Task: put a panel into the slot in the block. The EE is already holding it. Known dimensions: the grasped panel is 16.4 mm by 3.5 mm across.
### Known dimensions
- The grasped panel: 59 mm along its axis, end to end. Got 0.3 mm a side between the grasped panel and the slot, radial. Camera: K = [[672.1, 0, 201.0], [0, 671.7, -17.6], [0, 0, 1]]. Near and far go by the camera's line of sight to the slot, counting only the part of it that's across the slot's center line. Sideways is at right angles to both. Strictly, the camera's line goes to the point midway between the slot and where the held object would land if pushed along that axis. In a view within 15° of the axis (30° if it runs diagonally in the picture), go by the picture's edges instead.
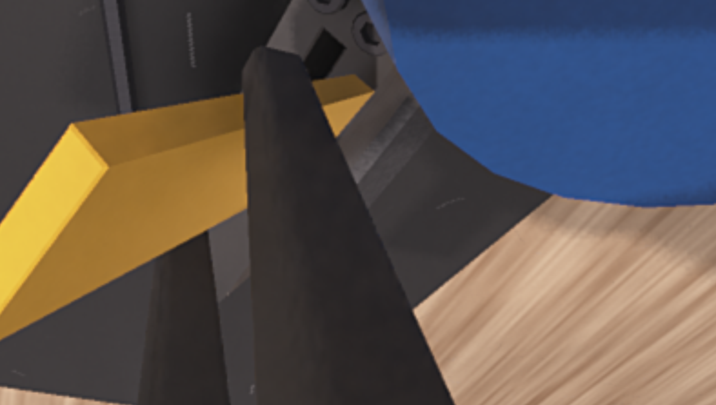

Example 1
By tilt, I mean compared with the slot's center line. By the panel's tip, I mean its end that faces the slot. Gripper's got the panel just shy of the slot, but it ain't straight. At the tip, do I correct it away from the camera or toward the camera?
Toward
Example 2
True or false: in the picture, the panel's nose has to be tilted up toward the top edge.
True
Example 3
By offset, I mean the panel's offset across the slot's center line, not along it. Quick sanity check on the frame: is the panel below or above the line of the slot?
Below
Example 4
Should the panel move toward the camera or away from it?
away
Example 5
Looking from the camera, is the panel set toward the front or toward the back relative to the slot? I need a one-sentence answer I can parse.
It is set toward the front.
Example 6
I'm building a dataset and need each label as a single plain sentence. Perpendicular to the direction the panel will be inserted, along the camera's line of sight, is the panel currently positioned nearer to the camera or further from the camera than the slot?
It is positioned nearer to the camera.
